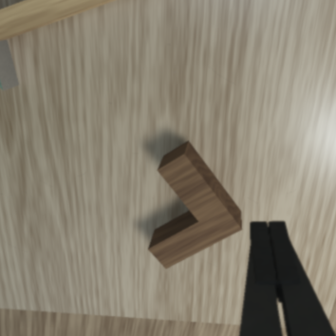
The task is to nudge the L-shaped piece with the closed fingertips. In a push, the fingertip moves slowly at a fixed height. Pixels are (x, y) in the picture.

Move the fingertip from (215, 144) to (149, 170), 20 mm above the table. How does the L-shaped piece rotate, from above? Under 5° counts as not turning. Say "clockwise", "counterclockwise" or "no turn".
counterclockwise
